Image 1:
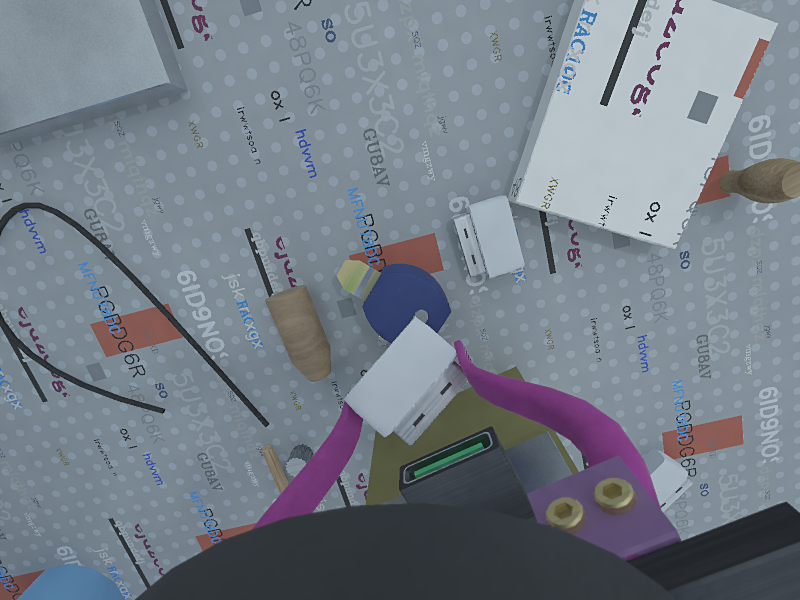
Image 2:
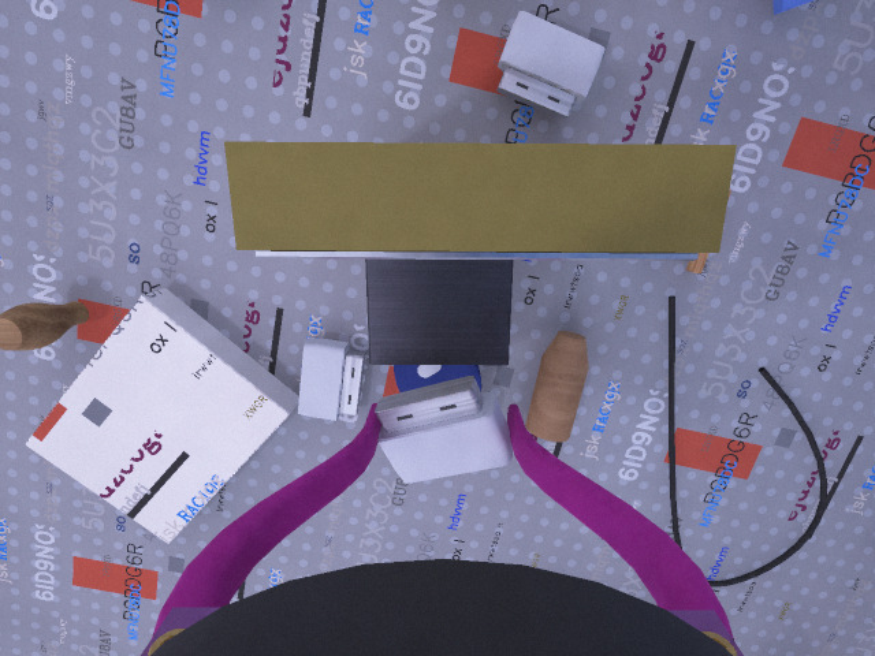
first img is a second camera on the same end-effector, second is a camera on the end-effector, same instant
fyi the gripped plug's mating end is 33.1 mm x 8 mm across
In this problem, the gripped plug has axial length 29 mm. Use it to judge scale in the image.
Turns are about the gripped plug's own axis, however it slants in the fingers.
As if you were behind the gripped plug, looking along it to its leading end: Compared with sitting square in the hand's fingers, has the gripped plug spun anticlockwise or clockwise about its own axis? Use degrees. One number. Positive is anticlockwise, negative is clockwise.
8.5
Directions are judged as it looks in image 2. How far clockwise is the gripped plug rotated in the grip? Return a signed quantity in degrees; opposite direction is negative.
8.5
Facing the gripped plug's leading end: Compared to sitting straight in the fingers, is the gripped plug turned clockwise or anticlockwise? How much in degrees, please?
Clockwise, 8.5°
